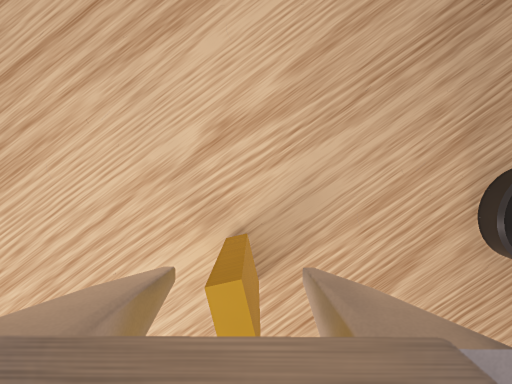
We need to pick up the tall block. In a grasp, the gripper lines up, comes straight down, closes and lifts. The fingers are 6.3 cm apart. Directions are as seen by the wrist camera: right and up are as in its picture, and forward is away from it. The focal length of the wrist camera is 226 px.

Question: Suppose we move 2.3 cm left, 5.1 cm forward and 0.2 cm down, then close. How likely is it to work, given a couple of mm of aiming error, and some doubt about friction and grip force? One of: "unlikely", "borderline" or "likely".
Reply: borderline
